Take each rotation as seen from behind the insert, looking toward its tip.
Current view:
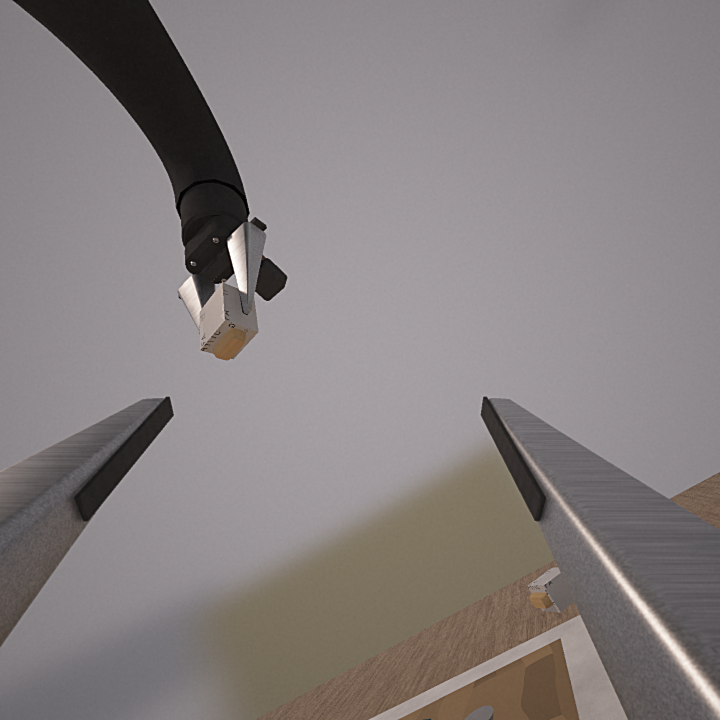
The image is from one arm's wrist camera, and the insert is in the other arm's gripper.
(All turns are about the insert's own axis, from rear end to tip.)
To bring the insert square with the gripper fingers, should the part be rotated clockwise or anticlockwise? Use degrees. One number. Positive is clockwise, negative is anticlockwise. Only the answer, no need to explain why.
-9
